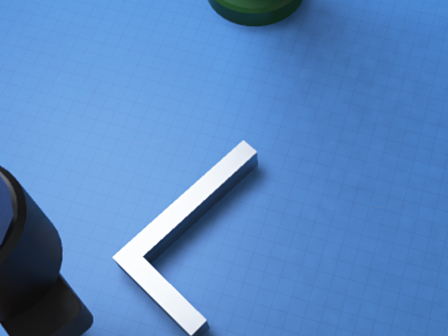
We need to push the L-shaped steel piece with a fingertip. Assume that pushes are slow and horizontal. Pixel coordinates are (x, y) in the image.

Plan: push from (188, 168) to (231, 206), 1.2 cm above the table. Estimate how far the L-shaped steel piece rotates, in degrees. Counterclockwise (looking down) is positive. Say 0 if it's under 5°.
-26
